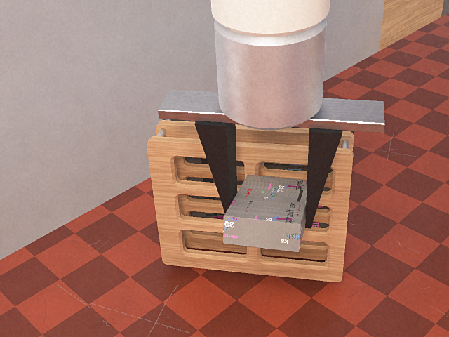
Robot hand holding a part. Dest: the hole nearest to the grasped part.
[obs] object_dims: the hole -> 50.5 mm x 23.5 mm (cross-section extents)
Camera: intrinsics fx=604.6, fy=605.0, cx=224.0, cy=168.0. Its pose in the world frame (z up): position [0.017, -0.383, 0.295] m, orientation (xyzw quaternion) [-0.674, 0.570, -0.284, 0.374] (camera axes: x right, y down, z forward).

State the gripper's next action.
Swing the part's rear end 4° right and 15° farther from the camera, pivoting on its leading end. Shift the part 9.5 mm right and 5.3 mm closer to the camera. Then push it straight in.

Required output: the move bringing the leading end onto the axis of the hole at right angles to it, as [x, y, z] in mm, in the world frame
[0.0, -10.1, 4.0]

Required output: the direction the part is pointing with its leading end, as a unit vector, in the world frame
[0.96, -0.03, -0.26]

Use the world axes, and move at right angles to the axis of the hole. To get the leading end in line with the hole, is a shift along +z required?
Yes
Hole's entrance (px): [294, 180]
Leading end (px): [278, 189]
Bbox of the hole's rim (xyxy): [258, 163, 333, 197]
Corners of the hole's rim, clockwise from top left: [258, 163], [333, 168], [331, 197], [258, 191]
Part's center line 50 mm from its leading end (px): [267, 218]
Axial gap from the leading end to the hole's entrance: 6.1 mm
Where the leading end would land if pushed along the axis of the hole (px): [279, 184]
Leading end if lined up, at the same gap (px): [293, 185]
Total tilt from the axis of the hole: 15°
